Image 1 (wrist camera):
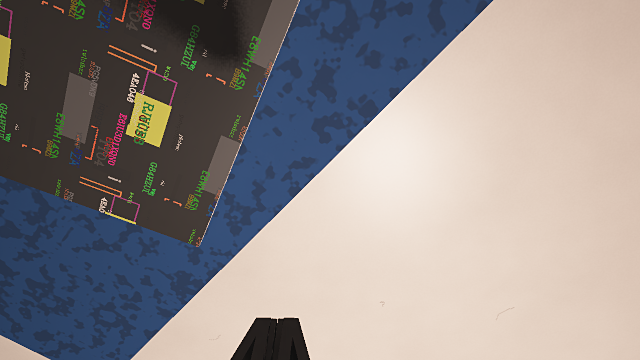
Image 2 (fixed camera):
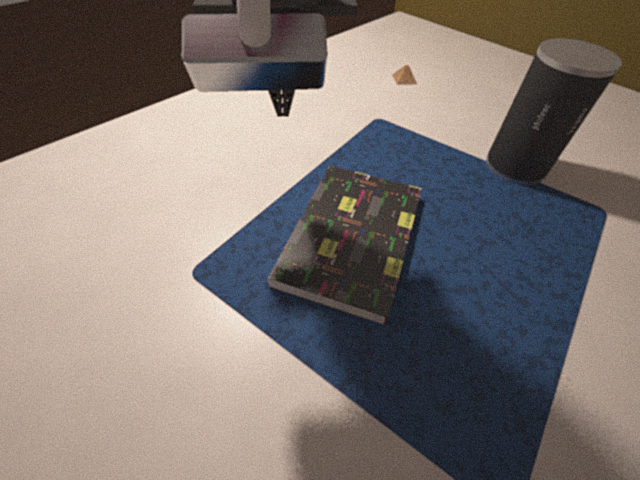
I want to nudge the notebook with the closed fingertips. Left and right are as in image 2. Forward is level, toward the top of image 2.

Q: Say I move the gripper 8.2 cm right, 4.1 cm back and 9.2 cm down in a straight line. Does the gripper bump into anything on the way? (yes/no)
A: yes
